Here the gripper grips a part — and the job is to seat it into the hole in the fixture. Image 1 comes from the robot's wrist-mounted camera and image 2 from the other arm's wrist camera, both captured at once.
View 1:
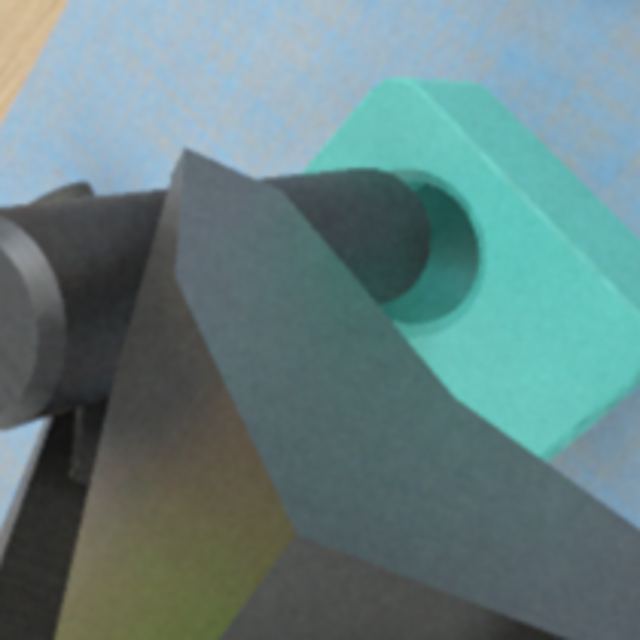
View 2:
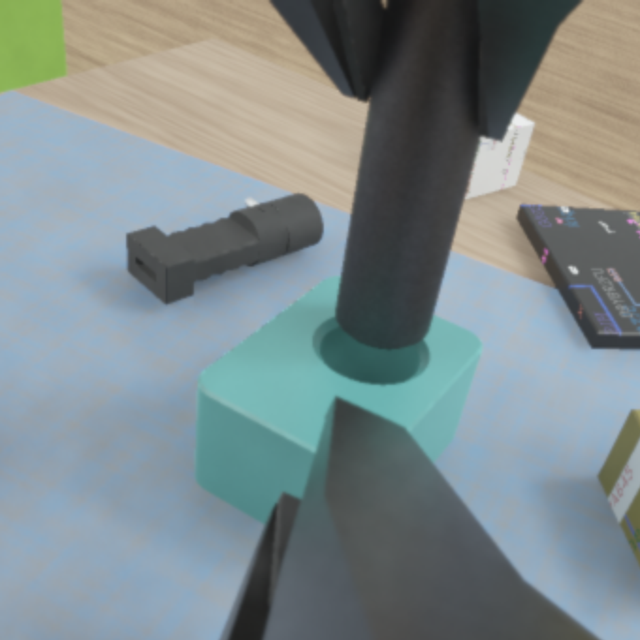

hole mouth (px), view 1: (404, 253)
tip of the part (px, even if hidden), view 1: (370, 235)
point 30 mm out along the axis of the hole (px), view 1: (317, 272)
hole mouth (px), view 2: (371, 347)
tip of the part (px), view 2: (381, 324)
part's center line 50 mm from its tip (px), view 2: (423, 127)
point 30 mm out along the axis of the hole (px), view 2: (394, 237)
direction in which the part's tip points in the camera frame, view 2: [-0.12, 0.70, 0.71]
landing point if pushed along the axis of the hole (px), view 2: (378, 335)
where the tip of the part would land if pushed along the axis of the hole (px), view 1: (379, 233)

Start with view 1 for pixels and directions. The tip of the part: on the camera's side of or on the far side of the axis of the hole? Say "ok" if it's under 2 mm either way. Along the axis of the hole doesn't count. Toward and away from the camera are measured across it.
far side

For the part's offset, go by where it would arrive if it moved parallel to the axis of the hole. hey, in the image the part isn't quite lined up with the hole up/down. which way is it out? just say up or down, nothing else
up

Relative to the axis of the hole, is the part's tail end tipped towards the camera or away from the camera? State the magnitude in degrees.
towards, 1°
